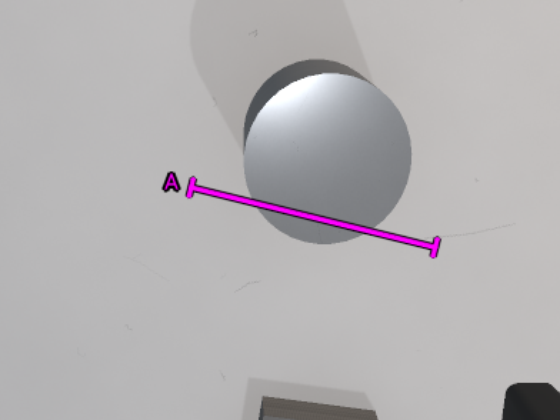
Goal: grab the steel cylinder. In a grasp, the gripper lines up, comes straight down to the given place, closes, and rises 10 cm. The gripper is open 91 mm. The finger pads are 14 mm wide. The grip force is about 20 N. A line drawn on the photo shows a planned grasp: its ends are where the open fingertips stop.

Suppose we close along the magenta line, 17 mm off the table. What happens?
It slips out as the fingers close.
